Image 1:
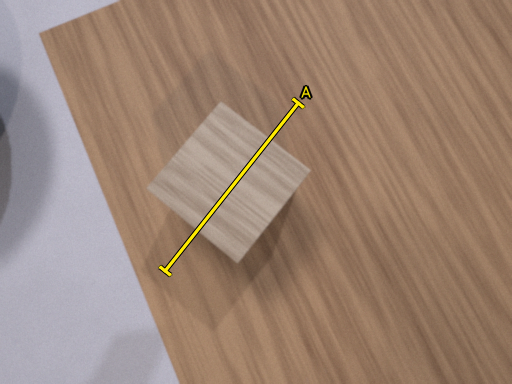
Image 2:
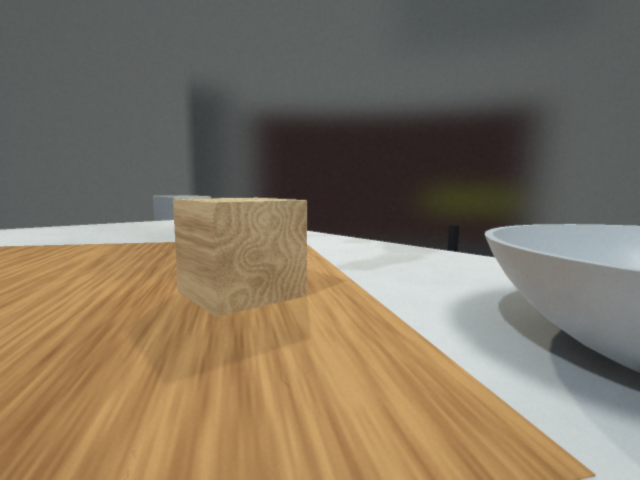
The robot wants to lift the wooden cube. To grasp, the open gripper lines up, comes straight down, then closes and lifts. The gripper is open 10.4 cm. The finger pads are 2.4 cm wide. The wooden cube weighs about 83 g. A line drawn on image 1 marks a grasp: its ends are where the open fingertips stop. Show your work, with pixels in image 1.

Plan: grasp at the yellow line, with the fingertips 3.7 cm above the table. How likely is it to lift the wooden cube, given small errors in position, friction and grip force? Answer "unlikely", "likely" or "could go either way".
Open fingertips: (165, 270) and (298, 103)
Way in: clear.
The fingers overlap it by 1.5 cm from their tips.
Width at the pads: 5.1 cm
Once gripped, the pads press on it head-on.
Weight: about 83 g
Center of mass: (232, 188), 0.1 cm horizontally from the middle of where it's gripped
The pads can hold that.
Answer: likely
